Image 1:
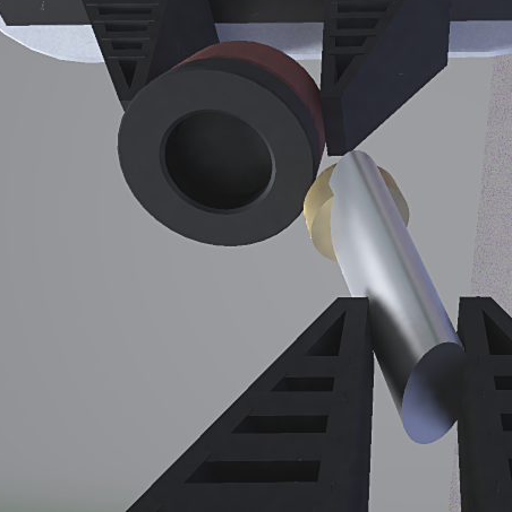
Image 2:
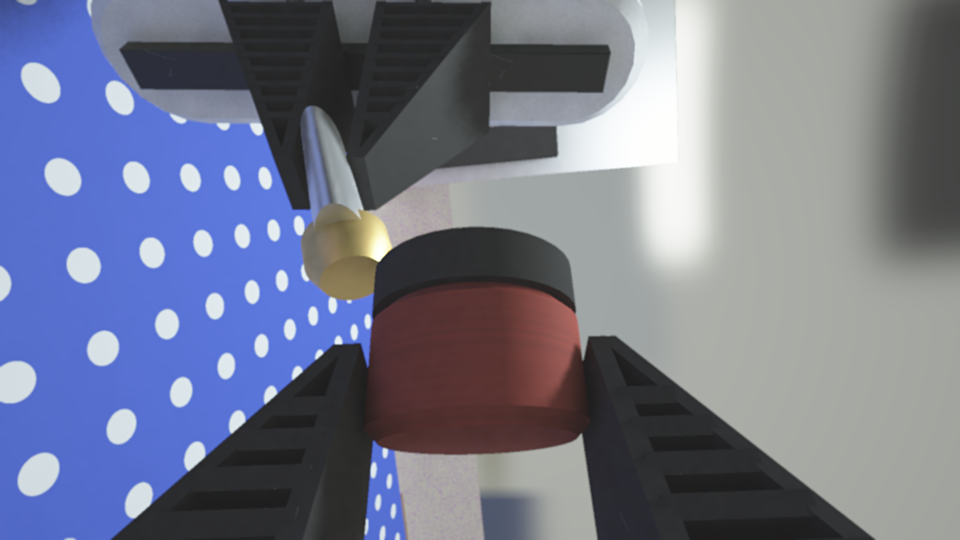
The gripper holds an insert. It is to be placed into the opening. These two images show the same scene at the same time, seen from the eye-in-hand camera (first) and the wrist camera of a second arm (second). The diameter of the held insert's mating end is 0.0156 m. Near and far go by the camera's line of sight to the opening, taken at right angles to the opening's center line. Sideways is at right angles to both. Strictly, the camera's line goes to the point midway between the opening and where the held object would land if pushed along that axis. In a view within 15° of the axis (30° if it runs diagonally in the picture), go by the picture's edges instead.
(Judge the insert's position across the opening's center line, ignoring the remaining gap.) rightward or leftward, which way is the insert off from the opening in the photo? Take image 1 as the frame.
rightward
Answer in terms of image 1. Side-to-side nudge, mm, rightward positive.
-20.3 mm
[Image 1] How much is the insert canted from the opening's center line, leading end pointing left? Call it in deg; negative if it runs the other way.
21.2
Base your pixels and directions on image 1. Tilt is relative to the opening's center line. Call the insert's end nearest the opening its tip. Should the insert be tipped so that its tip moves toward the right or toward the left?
Its tip should move toward the right.
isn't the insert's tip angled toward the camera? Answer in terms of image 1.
yes
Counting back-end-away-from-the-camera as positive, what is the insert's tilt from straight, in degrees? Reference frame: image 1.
4.5 degrees
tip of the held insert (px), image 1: (345, 189)
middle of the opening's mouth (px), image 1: (218, 164)
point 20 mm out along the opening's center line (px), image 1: (177, 219)
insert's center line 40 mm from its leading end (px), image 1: (433, 391)
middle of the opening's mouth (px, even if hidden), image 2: (473, 276)
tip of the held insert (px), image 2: (353, 279)
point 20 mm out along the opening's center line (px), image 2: (470, 178)
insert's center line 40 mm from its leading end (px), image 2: (324, 148)
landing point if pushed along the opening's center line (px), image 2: (352, 290)
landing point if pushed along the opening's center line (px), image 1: (346, 183)
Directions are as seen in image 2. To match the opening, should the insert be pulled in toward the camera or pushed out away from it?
Pulled in
